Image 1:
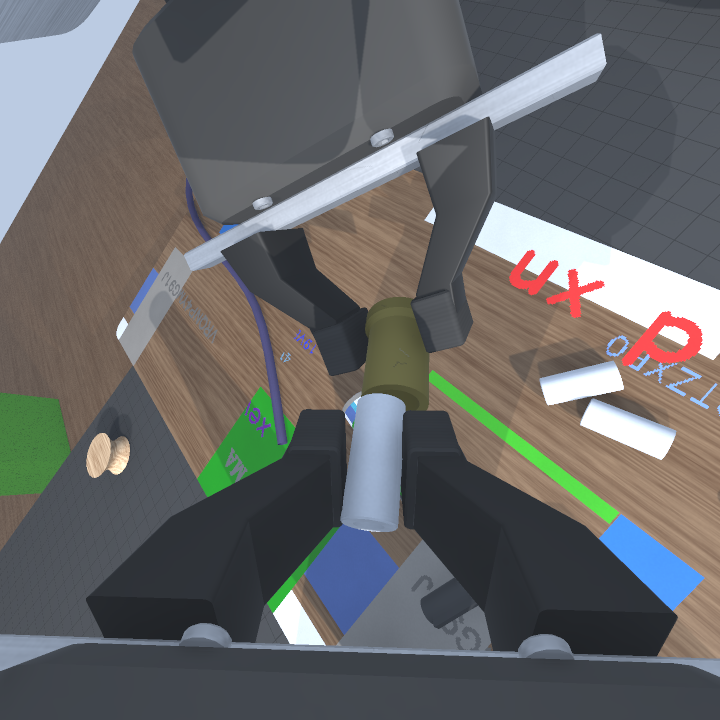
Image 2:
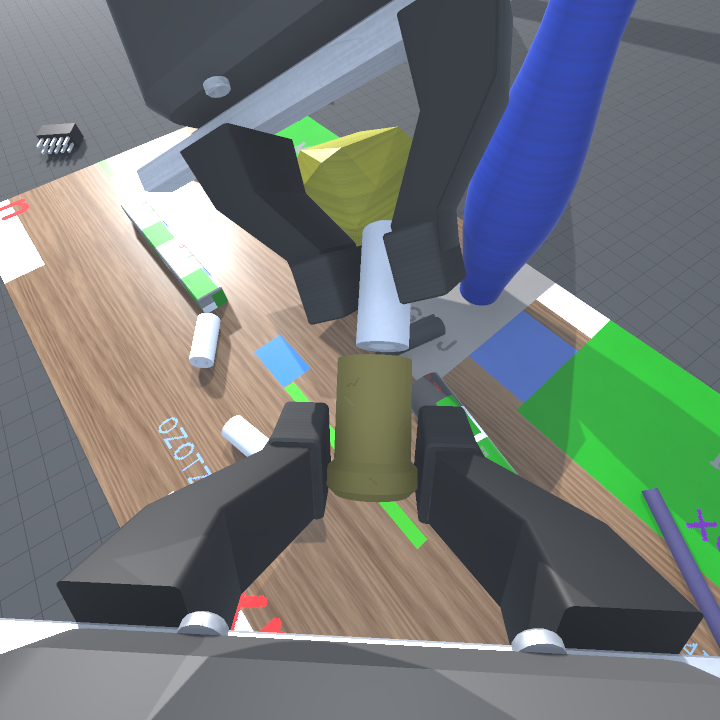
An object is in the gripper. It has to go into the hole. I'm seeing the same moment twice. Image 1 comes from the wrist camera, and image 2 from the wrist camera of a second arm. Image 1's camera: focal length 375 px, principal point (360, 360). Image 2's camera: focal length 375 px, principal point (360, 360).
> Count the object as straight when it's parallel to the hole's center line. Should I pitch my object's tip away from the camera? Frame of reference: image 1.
Yes.
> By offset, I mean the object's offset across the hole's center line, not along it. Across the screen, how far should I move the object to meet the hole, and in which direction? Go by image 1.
3.2 mm to the right
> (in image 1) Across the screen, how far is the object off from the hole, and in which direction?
3.2 mm to the left
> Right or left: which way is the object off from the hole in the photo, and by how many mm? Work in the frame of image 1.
Left, 3.2 mm
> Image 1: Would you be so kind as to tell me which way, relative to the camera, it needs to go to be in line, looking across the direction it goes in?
Away from the camera
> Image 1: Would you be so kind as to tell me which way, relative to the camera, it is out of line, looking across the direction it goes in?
Toward the camera
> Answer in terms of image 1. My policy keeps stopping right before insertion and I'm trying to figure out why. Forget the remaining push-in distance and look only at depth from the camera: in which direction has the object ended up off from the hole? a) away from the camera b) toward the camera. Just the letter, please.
b
